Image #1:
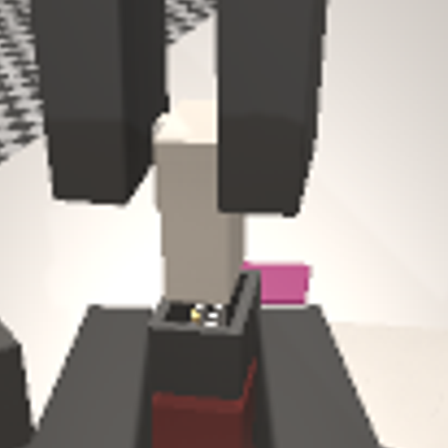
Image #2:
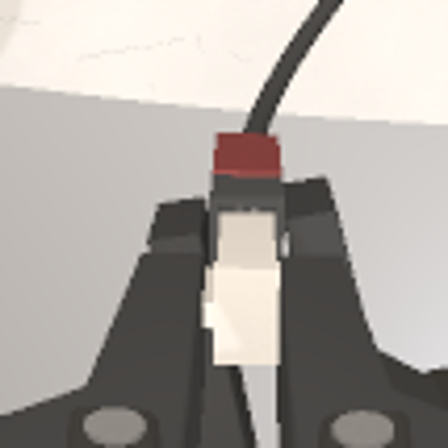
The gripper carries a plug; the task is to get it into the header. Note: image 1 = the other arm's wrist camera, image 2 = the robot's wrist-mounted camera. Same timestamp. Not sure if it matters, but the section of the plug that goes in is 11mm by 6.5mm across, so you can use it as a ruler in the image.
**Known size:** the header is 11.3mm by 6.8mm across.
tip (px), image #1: (206, 279)
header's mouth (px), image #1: (206, 297)
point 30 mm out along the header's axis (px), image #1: (201, 22)
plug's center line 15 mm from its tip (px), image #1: (203, 146)
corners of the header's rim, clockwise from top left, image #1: (185, 270), (247, 274), (230, 327), (162, 321)
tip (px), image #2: (246, 252)
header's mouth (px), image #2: (246, 246)
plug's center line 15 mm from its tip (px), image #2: (246, 306)
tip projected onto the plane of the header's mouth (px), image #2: (246, 245)
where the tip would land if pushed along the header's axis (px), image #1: (206, 297)
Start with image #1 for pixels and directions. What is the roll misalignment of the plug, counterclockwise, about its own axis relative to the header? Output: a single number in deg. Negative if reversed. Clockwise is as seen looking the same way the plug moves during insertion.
0
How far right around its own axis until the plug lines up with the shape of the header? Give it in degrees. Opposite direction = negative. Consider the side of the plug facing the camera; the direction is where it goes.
0
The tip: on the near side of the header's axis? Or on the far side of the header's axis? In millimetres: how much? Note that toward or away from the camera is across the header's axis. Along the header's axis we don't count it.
far side, 0.1 mm
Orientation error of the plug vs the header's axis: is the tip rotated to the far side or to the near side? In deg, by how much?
0°
